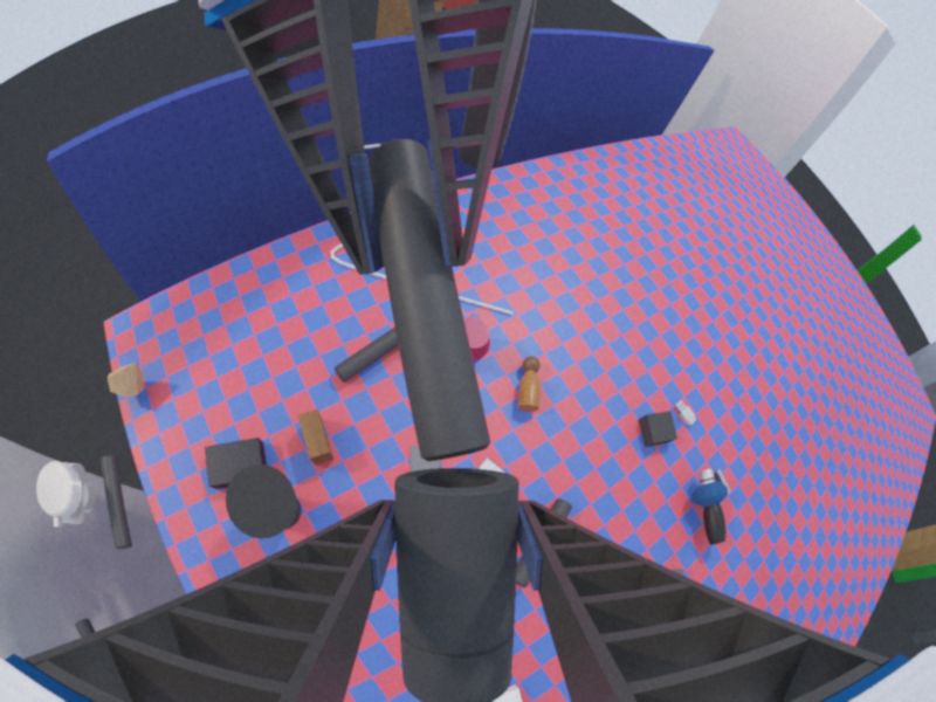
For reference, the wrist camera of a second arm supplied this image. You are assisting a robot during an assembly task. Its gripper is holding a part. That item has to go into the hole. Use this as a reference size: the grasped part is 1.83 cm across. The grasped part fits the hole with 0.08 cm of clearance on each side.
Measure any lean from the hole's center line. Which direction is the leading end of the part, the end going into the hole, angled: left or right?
right

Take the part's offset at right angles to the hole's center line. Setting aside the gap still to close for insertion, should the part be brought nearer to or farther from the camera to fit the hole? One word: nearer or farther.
nearer

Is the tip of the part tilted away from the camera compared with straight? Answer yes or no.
no
